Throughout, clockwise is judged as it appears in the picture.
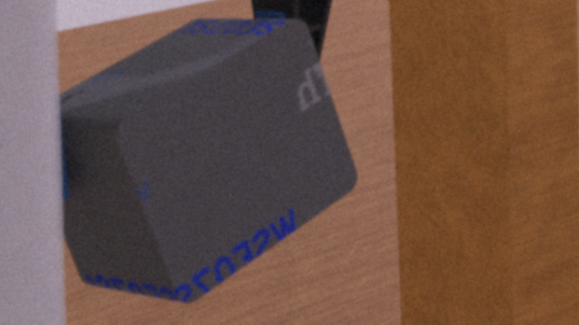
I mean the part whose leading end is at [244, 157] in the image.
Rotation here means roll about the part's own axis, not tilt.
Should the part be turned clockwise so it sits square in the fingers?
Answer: yes
